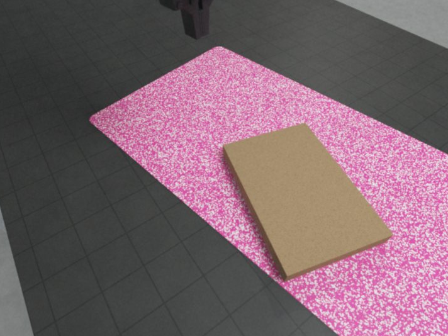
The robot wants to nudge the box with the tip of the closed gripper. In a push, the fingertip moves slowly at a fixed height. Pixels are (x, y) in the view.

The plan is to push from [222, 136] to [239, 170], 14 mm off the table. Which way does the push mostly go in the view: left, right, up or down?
down

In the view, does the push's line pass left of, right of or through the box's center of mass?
Left of it

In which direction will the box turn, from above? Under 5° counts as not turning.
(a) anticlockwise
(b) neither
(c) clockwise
a
